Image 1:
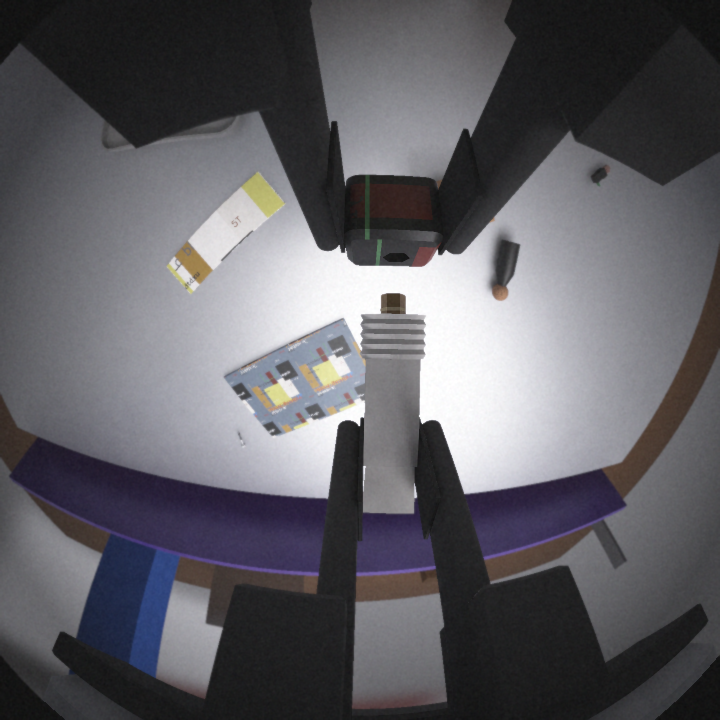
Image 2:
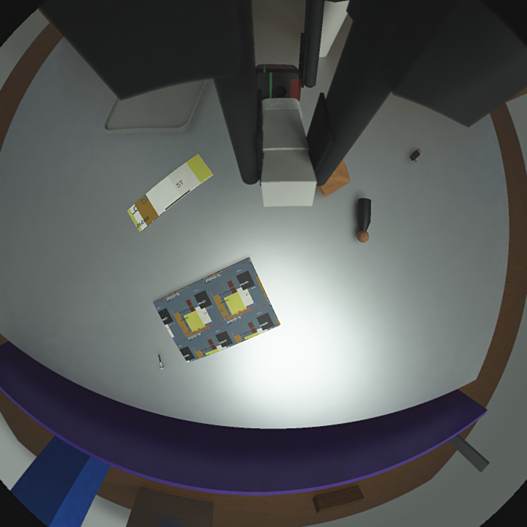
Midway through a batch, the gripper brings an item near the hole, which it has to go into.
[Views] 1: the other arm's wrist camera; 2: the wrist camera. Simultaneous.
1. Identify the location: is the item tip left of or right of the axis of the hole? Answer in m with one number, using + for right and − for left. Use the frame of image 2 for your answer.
-0.001

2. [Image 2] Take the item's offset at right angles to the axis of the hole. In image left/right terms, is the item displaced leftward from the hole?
Yes

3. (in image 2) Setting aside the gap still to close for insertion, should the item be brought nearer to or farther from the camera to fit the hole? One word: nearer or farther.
nearer

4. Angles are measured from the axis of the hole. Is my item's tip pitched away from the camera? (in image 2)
No.

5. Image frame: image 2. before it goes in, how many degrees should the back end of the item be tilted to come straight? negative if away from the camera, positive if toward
+5°

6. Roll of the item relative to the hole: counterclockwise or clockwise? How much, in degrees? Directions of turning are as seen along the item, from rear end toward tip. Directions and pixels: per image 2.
counterclockwise, 3°
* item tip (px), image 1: (393, 294)
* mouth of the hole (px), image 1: (396, 257)
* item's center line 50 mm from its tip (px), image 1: (389, 466)
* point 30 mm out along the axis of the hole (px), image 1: (397, 367)
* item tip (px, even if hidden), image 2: (279, 103)
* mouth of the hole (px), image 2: (280, 91)
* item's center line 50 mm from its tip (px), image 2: (286, 165)
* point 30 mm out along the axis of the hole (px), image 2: (284, 110)
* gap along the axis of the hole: 0.010 m
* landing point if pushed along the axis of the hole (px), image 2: (278, 97)
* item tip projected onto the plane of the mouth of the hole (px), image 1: (392, 262)

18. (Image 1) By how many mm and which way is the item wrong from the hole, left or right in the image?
1 mm left

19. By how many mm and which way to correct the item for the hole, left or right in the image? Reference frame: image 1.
1 mm right
